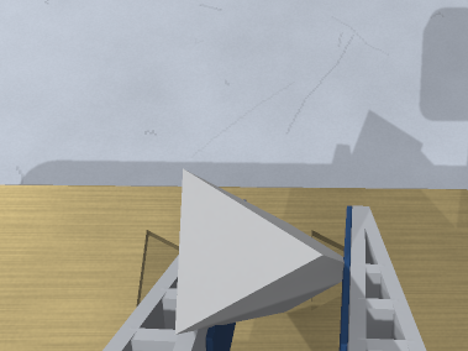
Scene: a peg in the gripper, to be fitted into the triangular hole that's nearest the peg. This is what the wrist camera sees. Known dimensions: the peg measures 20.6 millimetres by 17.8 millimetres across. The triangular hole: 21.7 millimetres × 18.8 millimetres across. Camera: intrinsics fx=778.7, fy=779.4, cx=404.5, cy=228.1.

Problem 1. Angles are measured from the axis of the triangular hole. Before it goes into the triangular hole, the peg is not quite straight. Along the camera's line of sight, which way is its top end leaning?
Toward the camera
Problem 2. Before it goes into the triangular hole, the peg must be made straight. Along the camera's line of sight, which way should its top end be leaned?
Away from the camera
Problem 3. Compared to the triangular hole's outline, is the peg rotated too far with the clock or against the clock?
with
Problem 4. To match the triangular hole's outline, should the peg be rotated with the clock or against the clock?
against
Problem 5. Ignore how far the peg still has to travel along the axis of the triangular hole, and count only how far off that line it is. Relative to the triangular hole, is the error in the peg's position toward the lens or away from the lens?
Toward the lens
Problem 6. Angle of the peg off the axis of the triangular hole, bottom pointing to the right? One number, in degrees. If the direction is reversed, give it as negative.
6
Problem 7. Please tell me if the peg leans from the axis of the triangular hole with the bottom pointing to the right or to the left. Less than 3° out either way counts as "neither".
right
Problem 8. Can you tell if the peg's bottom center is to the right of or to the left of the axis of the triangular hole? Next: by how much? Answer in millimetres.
left, 5.9 mm
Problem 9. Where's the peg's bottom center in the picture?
[312, 268]
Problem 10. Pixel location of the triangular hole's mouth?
[337, 269]
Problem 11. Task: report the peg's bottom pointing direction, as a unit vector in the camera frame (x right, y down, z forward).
[0.01, 0.07, 1.00]
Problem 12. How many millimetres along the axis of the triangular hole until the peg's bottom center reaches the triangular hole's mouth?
5.2 mm
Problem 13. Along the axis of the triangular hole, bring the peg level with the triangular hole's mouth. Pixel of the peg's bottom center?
[312, 278]
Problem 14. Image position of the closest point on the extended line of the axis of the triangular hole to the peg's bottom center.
[338, 259]
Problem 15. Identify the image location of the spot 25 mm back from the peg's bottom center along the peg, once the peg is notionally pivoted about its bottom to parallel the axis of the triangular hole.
[312, 212]
